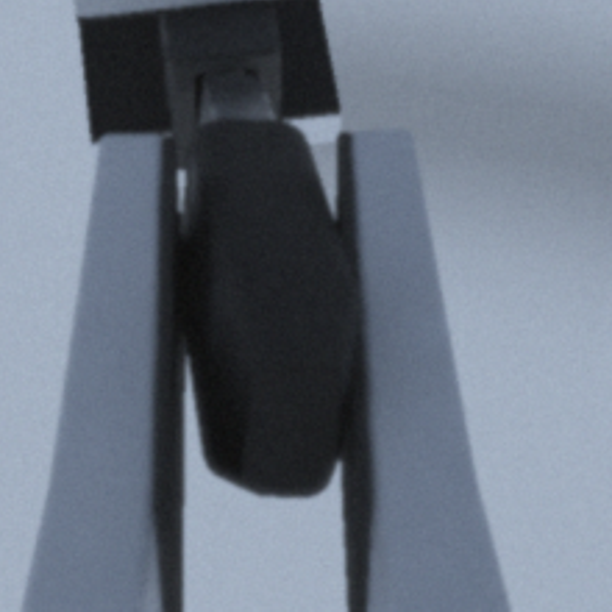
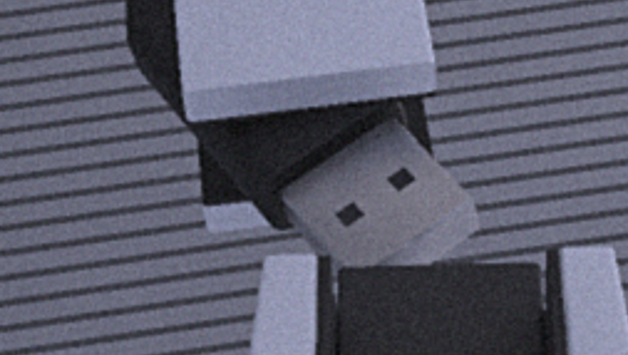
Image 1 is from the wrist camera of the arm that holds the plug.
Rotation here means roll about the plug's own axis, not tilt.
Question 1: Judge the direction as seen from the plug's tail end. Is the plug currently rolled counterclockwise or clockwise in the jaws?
clockwise
